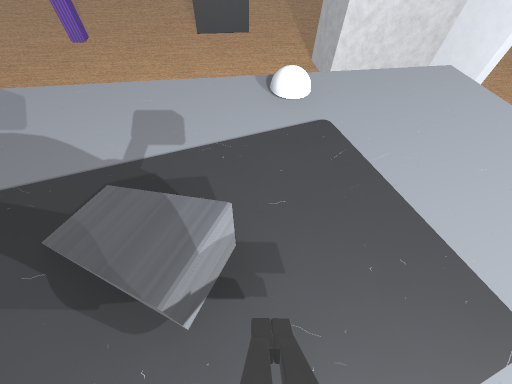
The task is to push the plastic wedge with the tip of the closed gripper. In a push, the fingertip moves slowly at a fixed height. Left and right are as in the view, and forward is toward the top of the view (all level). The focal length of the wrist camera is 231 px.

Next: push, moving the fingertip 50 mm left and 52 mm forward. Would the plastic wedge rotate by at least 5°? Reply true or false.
true

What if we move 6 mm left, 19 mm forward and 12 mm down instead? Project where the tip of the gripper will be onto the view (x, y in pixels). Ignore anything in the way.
(257, 290)
